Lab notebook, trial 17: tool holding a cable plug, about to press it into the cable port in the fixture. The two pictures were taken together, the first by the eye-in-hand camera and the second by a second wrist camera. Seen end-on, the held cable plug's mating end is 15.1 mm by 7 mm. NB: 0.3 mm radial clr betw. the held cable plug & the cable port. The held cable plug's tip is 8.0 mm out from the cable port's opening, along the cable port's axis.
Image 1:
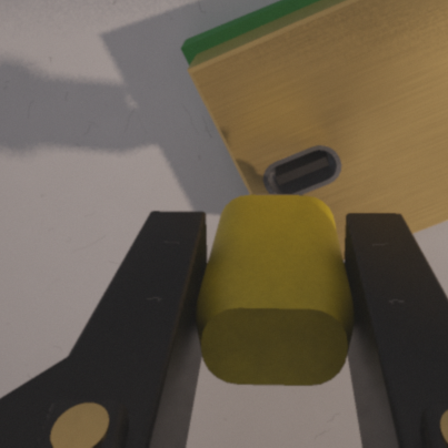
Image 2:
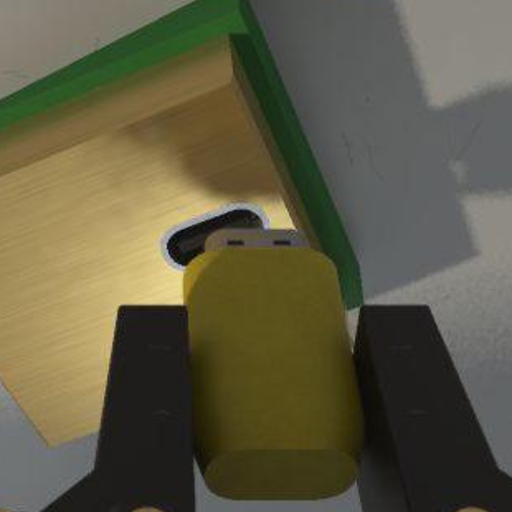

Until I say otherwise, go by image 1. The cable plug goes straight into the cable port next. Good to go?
No. Tilt the cable plug's rear end 7° further from the camera, pivoting on its tip. Turn it 24° anticlockwise, as seen from its rear end. Move the cable plug 5.7 mm to the right and 4.0 mm nearer to the camera. Then slide it straight in.
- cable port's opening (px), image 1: (302, 172)
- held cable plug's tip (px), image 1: (277, 209)
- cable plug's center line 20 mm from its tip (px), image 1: (276, 259)
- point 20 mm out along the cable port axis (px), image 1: (307, 224)
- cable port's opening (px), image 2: (215, 238)
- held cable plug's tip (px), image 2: (255, 245)
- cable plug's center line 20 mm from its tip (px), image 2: (266, 344)
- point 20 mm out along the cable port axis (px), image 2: (221, 318)
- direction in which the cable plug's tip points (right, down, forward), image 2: [-0.01, -0.71, 0.70]
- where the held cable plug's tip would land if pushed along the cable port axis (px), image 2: (251, 215)
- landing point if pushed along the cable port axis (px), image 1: (277, 190)
